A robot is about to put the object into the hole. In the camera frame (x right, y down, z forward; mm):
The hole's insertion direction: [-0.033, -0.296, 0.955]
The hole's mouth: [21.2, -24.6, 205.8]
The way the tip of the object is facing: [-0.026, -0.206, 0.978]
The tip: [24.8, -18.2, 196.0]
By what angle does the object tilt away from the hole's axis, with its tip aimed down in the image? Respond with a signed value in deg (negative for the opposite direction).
5
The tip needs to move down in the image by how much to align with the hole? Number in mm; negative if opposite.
-3.3
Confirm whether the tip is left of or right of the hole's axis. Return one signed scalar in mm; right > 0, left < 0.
3.2
